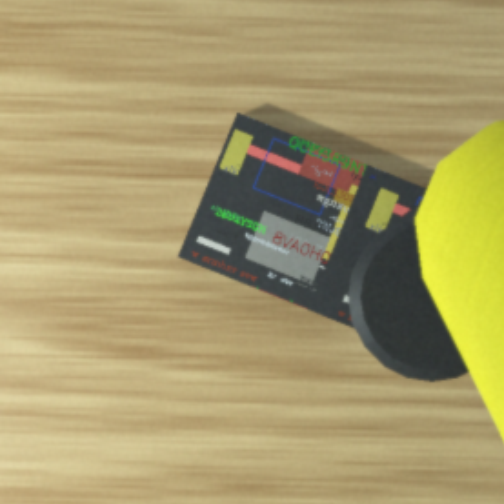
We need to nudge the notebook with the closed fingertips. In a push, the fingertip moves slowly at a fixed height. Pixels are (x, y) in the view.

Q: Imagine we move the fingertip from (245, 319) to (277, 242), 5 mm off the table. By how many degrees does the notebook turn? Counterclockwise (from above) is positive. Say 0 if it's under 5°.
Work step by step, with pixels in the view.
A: In the view, it goes mostly up.
The center of mass is at (320, 230).
The push's line passes left of the center of mass.
Pushing up, left of the center of mass, turns it clockwise.
Answer: -15
